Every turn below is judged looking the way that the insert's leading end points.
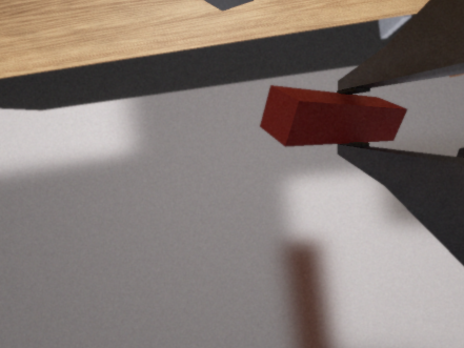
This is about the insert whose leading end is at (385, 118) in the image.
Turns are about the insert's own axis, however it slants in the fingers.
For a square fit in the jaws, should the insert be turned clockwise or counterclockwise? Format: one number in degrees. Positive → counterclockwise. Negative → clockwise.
23.6
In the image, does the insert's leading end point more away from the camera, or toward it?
away
